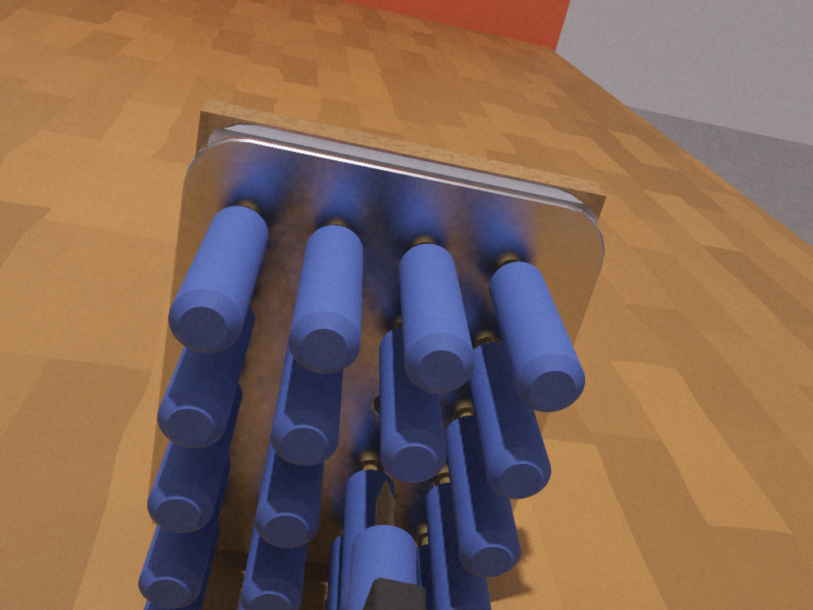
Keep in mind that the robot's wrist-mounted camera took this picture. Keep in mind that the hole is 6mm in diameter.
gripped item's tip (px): [386, 481]
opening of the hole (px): [386, 405]
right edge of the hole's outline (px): [400, 405]
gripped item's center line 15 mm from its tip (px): [384, 539]
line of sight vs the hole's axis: 34°
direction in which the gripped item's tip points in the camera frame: [0.00, -0.50, 0.87]
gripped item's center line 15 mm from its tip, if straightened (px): [387, 536]
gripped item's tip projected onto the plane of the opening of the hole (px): [384, 398]

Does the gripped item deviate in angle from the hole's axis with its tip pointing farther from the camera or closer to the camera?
closer

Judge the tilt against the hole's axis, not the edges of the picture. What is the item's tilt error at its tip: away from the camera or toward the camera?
The tip is off by 3° toward the camera.

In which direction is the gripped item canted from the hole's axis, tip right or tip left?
right

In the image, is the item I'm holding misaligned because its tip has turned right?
Yes

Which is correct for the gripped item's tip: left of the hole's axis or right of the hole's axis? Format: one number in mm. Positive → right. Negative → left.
-0.5

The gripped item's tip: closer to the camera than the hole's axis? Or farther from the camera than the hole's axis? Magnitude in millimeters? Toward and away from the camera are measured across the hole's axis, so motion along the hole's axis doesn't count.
2.1 mm closer

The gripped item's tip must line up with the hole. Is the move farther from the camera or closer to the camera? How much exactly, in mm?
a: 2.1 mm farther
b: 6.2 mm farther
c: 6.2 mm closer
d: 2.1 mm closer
a
